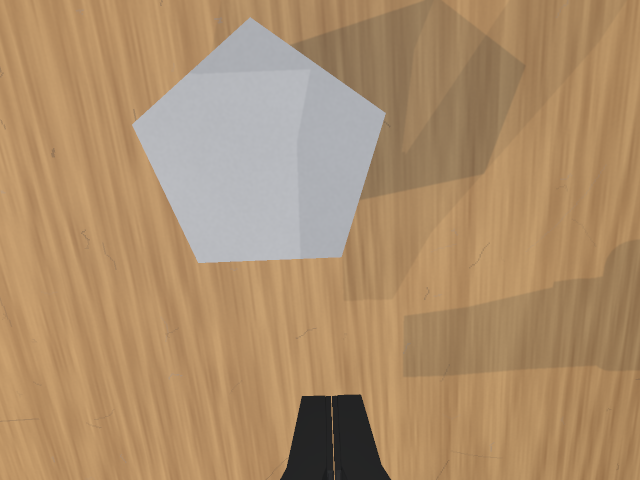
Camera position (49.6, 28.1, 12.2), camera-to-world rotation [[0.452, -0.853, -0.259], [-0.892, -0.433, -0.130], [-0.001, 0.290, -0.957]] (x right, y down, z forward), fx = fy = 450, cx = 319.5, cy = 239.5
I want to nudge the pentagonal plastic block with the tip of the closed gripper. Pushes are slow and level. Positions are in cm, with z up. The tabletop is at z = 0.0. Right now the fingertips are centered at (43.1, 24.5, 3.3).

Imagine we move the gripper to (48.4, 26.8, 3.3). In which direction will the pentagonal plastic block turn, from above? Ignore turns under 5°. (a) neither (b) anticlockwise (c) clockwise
b
